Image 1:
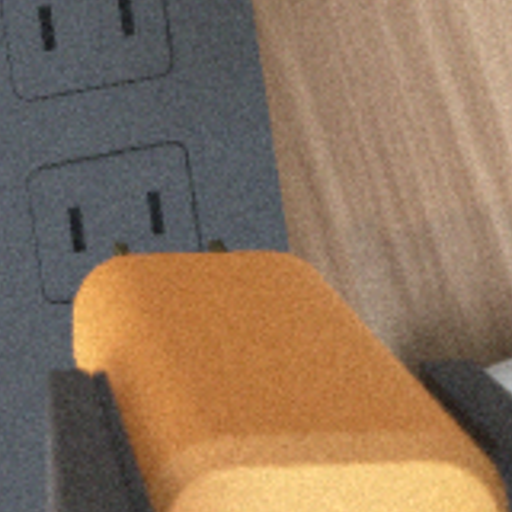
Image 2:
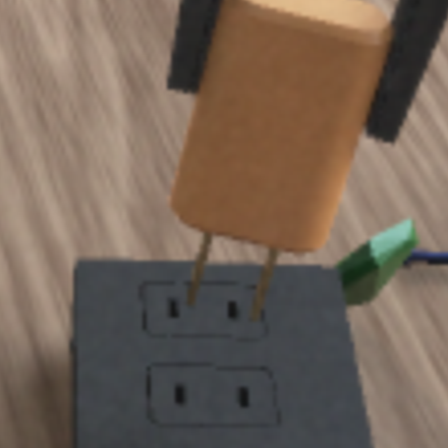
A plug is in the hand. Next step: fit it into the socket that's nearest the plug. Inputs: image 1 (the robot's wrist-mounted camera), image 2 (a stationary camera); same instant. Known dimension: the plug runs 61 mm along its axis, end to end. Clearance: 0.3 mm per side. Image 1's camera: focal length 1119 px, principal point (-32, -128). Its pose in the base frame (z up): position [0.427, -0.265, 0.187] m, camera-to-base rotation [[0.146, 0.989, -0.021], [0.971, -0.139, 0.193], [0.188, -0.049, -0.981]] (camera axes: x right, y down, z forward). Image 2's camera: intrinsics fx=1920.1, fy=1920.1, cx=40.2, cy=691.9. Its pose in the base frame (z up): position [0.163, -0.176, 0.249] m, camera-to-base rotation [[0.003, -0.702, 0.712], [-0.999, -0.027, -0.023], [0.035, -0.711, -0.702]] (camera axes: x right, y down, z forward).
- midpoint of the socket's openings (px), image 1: (116, 221)
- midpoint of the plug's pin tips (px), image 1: (166, 262)
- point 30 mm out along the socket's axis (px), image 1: (192, 282)
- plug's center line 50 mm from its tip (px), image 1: (288, 474)
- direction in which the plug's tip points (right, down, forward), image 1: [-0.04, -0.03, 1.00]
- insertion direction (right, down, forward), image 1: [-0.19, 0.05, 0.98]
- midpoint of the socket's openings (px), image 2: (211, 395)
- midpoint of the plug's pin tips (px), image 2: (222, 307)
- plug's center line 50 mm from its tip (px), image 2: (293, 61)
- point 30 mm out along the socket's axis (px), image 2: (227, 266)
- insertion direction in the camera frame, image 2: [-0.04, 0.71, 0.70]
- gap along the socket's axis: 20.7 mm
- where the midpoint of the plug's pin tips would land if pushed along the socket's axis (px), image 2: (211, 395)
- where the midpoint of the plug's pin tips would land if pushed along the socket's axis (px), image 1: (117, 222)
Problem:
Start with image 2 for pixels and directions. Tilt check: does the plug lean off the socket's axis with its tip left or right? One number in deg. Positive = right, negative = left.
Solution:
-8
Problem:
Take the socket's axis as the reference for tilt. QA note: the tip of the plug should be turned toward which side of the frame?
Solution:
Right
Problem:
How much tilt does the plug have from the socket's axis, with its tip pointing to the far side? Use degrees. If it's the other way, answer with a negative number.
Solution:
-4
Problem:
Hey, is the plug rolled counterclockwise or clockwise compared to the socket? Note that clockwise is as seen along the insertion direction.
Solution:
clockwise
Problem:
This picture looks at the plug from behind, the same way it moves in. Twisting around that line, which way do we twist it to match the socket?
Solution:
Counterclockwise.
